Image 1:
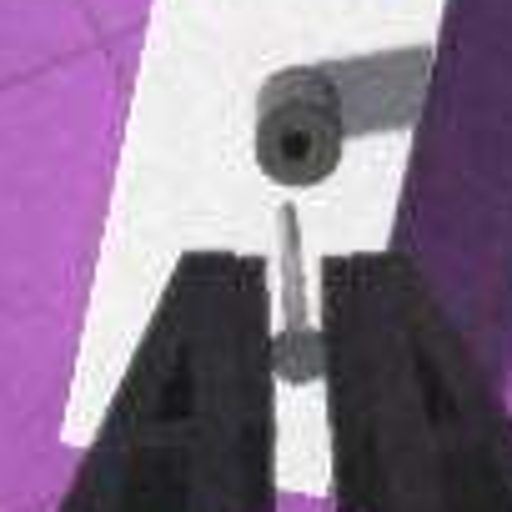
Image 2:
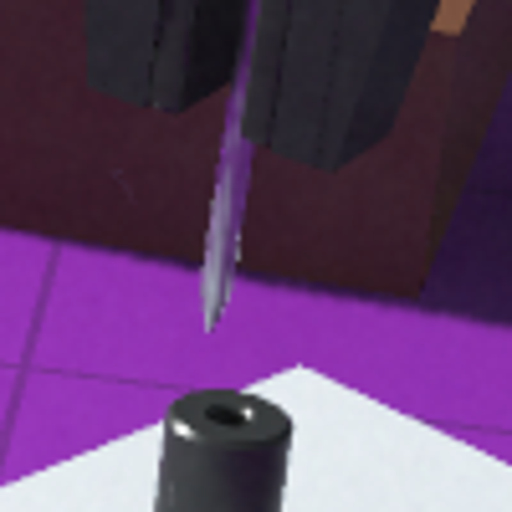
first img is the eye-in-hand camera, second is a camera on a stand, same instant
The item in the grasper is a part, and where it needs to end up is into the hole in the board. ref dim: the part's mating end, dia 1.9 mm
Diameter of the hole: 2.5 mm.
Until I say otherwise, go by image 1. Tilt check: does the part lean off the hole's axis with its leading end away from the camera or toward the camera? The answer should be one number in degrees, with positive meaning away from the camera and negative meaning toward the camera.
-1
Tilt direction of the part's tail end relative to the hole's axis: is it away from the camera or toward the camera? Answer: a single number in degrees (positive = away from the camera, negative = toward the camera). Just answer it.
+1
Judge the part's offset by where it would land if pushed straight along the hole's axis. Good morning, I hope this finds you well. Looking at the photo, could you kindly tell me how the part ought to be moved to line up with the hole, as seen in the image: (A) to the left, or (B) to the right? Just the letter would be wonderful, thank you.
B
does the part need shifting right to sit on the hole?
yes
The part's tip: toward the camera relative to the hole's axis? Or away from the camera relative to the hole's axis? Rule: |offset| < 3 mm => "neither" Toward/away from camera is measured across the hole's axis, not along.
neither
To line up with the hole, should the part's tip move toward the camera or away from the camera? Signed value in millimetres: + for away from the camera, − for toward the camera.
-2
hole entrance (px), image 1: (298, 146)
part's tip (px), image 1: (286, 200)
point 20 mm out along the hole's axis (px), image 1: (300, 242)
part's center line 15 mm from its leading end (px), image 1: (292, 281)
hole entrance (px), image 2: (230, 415)
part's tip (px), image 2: (209, 332)
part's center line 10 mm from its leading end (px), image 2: (231, 188)
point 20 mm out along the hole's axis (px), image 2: (270, 123)
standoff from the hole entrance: 6 mm
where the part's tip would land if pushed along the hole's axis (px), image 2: (197, 422)
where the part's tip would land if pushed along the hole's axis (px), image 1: (285, 171)
